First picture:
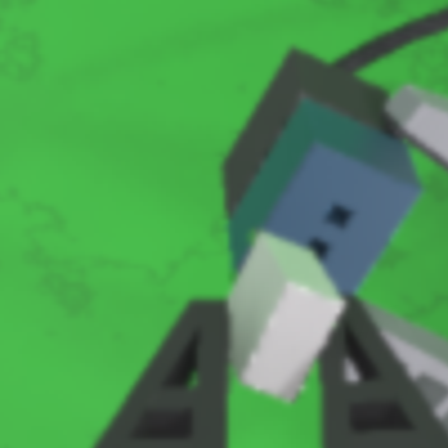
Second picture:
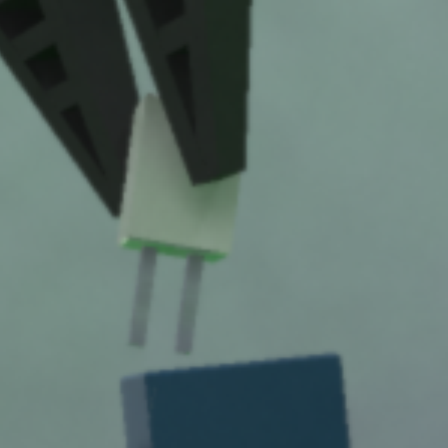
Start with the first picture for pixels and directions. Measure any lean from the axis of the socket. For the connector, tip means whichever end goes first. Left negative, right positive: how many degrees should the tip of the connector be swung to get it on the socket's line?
8°

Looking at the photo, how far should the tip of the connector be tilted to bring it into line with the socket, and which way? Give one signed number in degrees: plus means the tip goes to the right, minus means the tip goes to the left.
8°

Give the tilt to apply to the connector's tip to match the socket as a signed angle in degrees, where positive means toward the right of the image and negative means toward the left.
+8°

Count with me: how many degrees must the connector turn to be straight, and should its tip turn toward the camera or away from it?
12 degrees, toward the camera.

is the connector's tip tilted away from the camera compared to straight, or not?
yes

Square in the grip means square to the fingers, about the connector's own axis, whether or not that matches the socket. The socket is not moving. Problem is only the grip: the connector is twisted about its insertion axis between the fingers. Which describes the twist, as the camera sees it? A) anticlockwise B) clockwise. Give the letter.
B

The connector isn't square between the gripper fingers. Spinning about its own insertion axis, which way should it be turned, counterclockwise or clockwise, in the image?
counterclockwise

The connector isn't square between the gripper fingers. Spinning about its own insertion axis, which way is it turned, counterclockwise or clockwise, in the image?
clockwise

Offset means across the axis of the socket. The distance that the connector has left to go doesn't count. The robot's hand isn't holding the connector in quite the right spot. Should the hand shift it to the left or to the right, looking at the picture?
It should shift it to the right.

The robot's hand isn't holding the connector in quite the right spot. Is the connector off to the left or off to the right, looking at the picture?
It's off to the left.
